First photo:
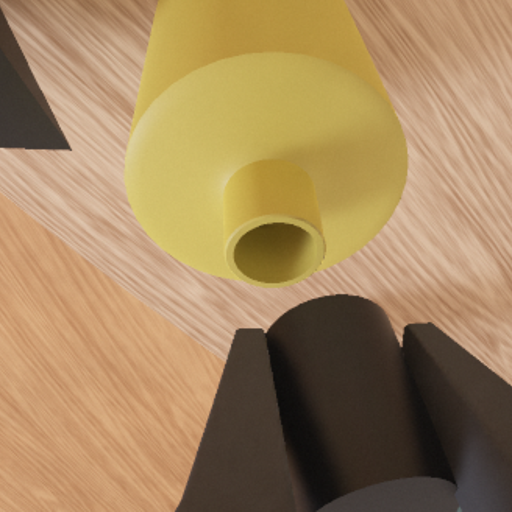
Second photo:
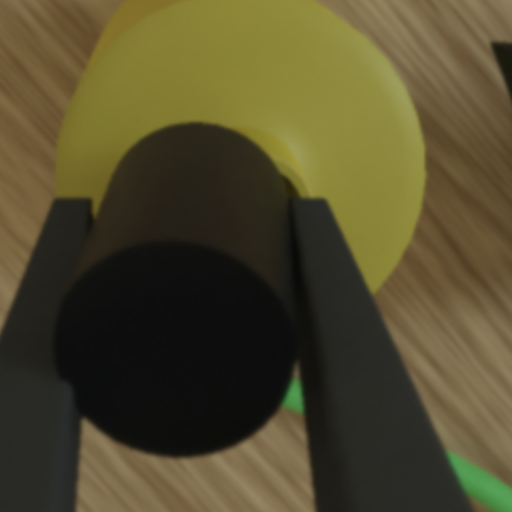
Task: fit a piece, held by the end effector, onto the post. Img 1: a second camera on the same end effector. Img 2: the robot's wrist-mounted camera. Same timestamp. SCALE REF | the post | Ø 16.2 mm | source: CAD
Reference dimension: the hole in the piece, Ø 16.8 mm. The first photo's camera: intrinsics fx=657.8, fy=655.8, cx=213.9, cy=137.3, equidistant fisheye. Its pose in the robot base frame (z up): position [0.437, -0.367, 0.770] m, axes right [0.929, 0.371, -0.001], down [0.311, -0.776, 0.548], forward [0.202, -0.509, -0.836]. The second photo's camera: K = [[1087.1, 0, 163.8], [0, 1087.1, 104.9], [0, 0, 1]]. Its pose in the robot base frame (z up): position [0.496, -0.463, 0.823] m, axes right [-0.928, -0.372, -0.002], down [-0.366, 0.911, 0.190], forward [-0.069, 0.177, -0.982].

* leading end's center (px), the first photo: [326, 343]
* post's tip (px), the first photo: [275, 254]
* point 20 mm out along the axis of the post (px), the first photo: [285, 353]
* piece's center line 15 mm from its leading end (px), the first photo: [349, 420]
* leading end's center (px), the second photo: [196, 208]
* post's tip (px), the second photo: [250, 216]
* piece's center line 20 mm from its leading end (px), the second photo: [183, 290]
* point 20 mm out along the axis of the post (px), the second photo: [264, 271]
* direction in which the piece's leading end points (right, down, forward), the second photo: [0.09, -0.29, 0.95]
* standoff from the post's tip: 14.2 mm
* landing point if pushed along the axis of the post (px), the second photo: [193, 175]
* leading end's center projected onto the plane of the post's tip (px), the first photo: [315, 276]
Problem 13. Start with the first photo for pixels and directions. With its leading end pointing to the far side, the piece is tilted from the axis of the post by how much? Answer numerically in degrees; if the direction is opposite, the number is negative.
+5
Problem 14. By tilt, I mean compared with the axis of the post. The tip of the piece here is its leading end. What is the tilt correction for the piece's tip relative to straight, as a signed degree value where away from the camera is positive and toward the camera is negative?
-5°
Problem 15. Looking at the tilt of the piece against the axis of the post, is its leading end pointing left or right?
left
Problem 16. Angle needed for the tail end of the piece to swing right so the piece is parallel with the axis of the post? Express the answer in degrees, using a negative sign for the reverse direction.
-6
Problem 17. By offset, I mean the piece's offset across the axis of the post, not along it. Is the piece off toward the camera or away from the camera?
away from the camera
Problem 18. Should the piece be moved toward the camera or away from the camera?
toward the camera
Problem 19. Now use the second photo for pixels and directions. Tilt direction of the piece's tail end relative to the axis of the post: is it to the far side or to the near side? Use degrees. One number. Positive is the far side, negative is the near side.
+5
